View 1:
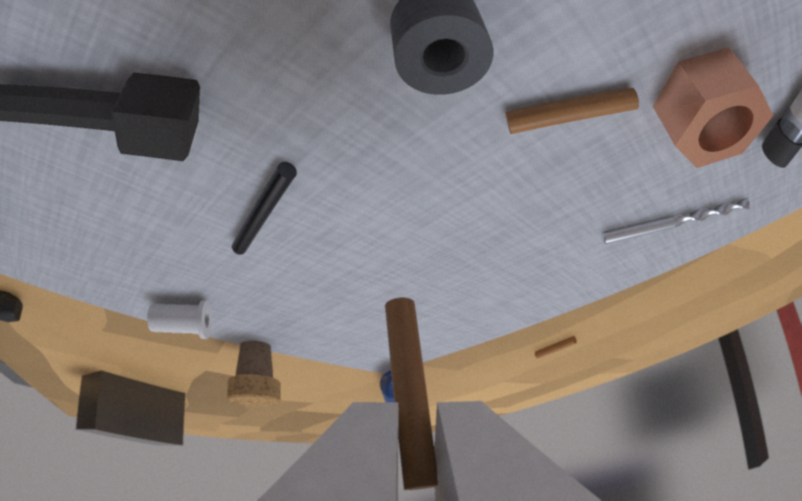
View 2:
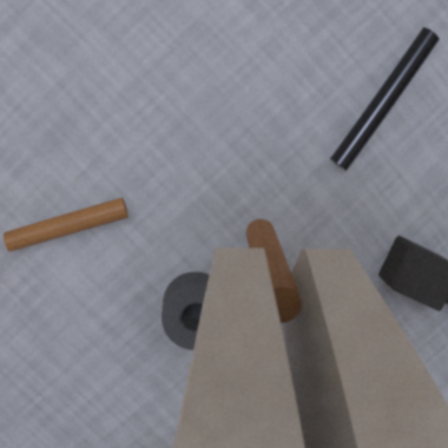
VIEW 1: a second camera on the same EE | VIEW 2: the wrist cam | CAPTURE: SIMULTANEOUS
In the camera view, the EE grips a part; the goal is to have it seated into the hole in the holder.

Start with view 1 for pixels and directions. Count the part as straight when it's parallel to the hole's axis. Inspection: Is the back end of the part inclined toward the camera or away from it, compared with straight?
The back end is inclined 6° toward the camera.
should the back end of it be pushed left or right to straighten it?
left
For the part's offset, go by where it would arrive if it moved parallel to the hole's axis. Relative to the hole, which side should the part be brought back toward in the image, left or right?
Right
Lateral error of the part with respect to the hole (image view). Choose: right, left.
Left
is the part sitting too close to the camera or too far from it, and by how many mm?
too far from the camera, 26.2 mm
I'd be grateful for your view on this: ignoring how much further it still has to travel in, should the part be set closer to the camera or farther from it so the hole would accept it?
closer
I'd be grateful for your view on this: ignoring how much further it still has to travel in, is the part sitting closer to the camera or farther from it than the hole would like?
farther
